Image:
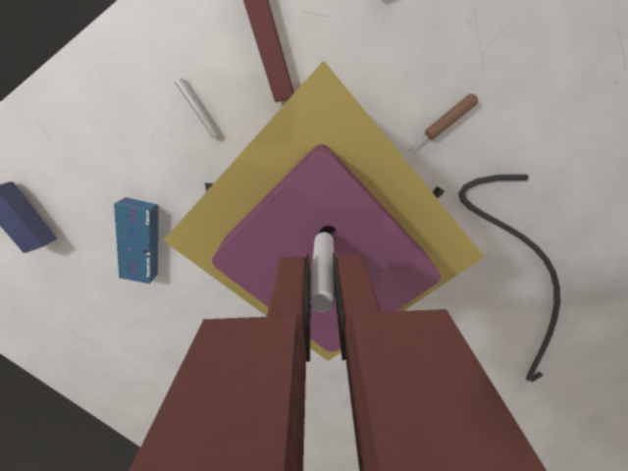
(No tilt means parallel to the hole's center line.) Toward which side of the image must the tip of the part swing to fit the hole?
Left
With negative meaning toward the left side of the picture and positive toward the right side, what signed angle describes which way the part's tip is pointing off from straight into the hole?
+3.0°
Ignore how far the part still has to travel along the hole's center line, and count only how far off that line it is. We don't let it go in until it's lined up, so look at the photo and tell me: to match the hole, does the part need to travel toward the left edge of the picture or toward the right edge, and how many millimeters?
Toward the right edge, 1.8 mm
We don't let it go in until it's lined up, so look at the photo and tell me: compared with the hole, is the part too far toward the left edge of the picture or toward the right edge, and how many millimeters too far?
Toward the left edge, 1.8 mm
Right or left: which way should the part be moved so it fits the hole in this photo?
right
